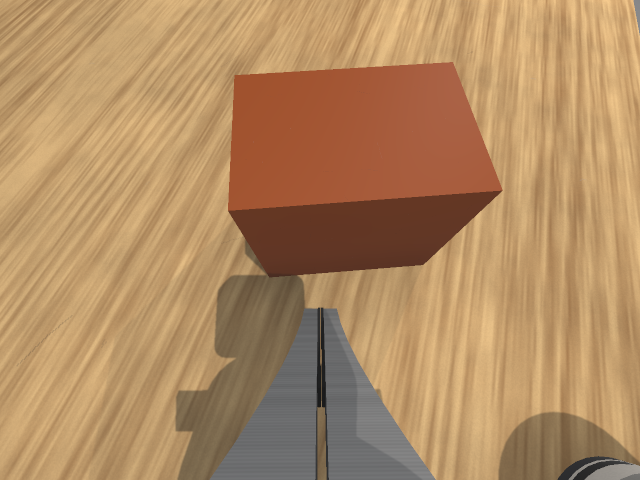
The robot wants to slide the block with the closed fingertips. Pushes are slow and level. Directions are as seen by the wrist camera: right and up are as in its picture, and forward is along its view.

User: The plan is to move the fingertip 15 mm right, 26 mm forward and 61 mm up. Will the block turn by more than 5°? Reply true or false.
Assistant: false

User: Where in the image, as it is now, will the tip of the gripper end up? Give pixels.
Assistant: (353, 167)

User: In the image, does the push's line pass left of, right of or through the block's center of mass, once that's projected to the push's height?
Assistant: Through it
